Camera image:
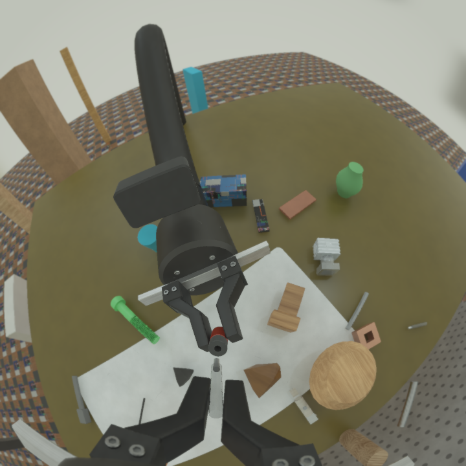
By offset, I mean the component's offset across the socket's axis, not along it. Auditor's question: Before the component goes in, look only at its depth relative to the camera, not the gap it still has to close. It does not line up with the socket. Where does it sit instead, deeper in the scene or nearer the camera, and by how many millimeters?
Deeper in the scene, 5 mm
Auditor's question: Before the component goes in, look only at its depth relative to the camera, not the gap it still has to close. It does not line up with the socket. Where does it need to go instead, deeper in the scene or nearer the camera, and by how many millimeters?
Nearer the camera, 5 mm
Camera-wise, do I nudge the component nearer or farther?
nearer
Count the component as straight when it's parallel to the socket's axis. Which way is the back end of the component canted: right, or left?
It's canted right.
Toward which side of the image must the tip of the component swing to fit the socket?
Right
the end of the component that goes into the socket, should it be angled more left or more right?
right
